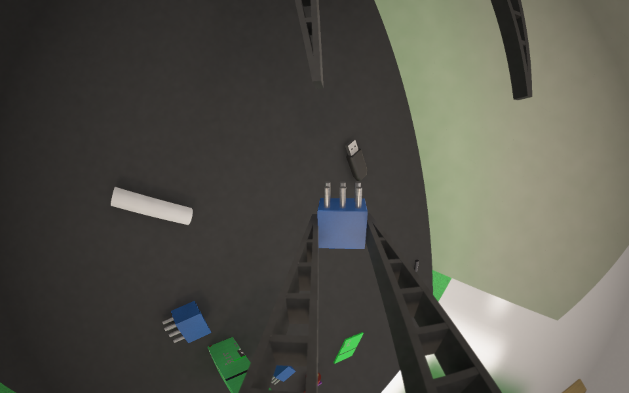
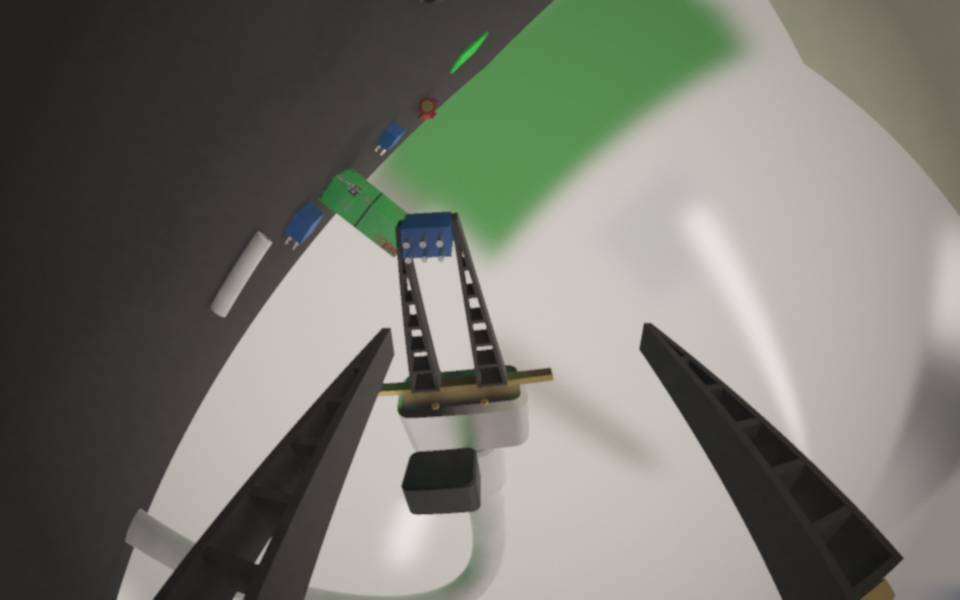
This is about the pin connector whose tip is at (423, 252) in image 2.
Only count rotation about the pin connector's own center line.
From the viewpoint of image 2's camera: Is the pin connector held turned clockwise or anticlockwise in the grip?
Clockwise
